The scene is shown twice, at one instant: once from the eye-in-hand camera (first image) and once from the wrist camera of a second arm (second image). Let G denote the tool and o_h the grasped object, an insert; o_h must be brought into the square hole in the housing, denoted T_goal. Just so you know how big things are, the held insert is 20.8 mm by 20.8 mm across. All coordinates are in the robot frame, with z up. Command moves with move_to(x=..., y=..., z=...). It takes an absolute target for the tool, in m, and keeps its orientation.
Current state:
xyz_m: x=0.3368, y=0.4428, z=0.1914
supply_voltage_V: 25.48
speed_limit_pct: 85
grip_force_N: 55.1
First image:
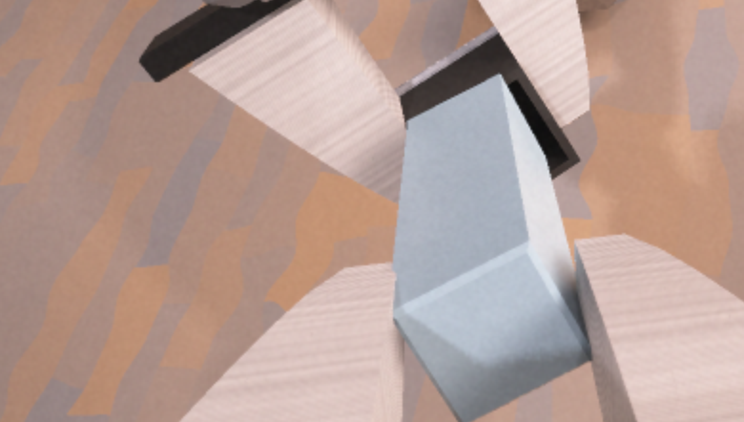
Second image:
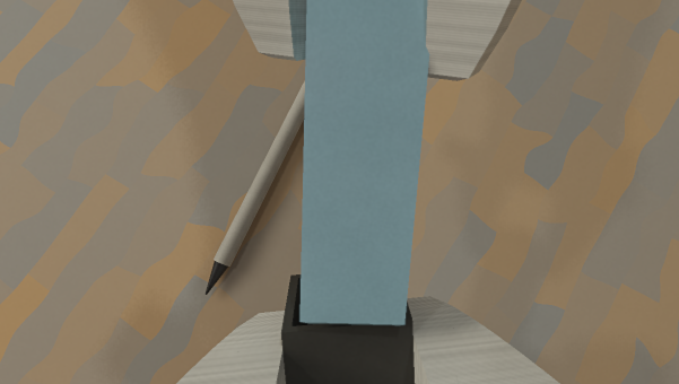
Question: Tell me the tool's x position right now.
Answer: 0.3368
